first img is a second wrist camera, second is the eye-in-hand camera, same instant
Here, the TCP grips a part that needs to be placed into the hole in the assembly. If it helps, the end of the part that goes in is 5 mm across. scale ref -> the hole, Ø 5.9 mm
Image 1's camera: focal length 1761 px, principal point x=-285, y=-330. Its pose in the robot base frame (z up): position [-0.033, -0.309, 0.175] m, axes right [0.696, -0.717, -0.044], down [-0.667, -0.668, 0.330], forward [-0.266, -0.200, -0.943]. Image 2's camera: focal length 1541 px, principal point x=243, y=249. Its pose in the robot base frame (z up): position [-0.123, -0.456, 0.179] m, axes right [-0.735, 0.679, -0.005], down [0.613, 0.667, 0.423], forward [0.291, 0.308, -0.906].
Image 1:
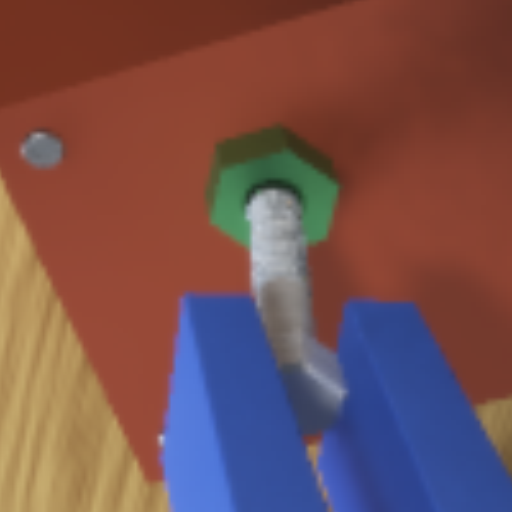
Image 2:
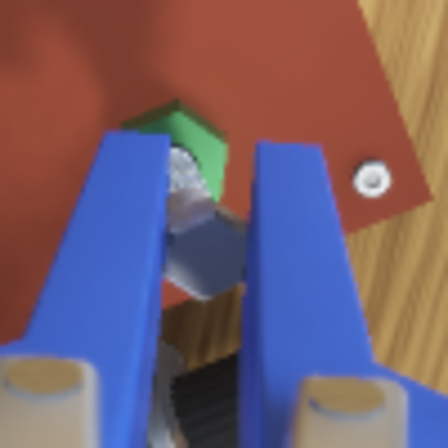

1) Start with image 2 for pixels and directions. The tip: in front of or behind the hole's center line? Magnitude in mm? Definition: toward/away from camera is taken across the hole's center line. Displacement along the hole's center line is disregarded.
0.2 mm in front
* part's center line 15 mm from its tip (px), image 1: x=285, y=319
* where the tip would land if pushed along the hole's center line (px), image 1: x=274, y=206
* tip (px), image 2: x=171, y=168
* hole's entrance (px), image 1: x=274, y=204
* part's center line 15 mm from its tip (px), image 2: x=192, y=218
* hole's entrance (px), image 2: x=171, y=169
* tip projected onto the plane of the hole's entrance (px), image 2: x=171, y=167
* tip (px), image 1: x=274, y=208
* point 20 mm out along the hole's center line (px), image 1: x=312, y=353
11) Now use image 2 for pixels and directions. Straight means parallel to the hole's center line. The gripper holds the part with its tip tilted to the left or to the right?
The tip is tilted to the left.
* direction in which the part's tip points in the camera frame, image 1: [0.22, -0.38, 0.90]
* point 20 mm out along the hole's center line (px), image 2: x=179, y=243
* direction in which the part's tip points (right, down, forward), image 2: [-0.18, -0.37, 0.91]
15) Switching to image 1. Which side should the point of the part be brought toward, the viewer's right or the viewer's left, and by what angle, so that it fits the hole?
The viewer's left, 6°
